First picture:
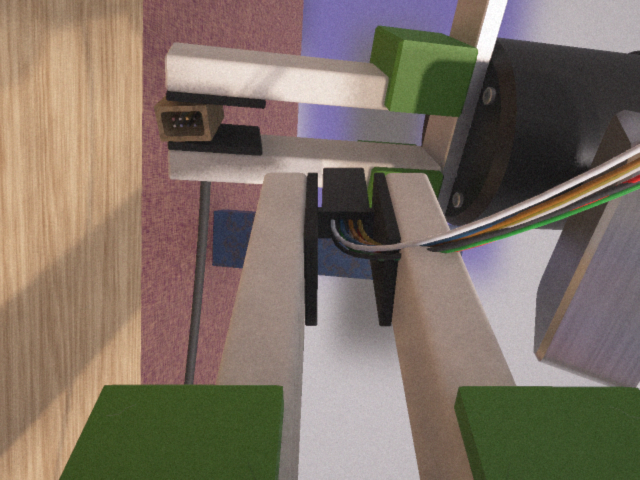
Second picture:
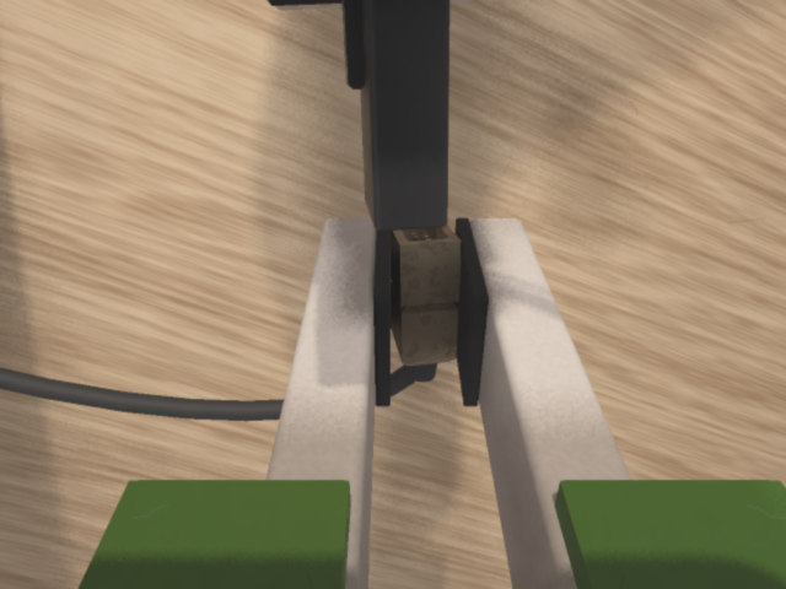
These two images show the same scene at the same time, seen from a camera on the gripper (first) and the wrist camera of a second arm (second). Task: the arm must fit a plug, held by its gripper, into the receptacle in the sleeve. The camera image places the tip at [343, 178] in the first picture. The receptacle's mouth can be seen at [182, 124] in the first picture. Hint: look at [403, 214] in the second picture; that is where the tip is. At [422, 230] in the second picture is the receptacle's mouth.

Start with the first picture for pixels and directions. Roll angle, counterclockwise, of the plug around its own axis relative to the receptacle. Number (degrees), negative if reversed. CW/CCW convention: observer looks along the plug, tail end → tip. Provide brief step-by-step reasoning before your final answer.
Across its tip, its midline runs from [322, 178] to [363, 178]
Matched to the receptacle, that would run from [322, 178] to [363, 177]
So it's rolled about 1° clockwise
So: -1

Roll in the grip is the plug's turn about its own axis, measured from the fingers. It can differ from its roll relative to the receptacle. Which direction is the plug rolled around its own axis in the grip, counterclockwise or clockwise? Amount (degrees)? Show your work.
Across its tip, its midline runs from [322, 178] to [363, 178]
Square in the fingers, that would run from [322, 178] to [363, 178]
So it's rolled about 0°
So: 0 deg

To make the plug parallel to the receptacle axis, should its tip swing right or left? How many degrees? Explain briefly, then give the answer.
Tip at [343, 178]
20 mm back along its center line: [345, 213]
If it were straight, that would be at [346, 213]
The difference has a component of 1.1 px left
At about 4.18 px/mm, that's 1.1 / 4.18 = 0.3 mm
Its tail end leans asin(0.3 / 20) = 1° that way, so its tip points right
So: left, 1 deg
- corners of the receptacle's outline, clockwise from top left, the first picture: [160, 111], [201, 111], [205, 135], [165, 136]
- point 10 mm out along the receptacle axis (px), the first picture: [173, 135]
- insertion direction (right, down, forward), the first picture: [0.00, -0.52, 0.85]
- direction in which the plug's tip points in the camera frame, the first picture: [0.02, -0.53, 0.85]
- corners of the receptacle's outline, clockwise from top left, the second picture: [396, 222], [435, 219], [449, 238], [407, 241]
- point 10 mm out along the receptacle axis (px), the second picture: [421, 173]
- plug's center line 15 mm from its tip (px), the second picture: [400, 43]
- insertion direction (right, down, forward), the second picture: [0.02, 0.92, 0.40]
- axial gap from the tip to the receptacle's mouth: 16.0 mm
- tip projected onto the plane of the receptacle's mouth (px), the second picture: [405, 361]
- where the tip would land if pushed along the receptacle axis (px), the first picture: [341, 155]
